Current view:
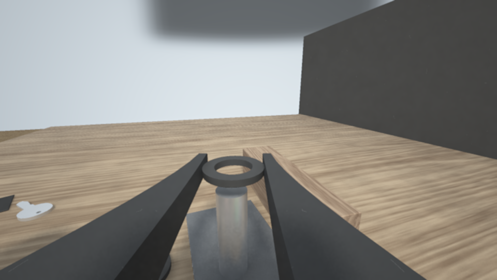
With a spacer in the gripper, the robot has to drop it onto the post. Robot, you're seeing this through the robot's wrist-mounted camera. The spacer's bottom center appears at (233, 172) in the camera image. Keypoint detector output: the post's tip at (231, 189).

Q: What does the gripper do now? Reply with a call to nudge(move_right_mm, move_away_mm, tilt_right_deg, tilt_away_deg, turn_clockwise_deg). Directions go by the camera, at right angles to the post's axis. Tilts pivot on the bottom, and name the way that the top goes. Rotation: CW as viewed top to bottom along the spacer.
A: nudge(-1.6, 0.1, 0, 0, 0)

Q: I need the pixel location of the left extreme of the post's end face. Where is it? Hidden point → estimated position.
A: (215, 190)

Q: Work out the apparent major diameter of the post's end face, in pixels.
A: 32

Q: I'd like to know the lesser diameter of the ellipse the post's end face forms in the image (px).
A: 16

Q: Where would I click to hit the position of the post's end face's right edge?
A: (247, 188)

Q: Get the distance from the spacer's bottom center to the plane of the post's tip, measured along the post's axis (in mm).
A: 11.2

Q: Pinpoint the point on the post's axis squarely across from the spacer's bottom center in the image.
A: (231, 172)

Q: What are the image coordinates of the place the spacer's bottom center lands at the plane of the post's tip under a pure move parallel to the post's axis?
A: (234, 189)
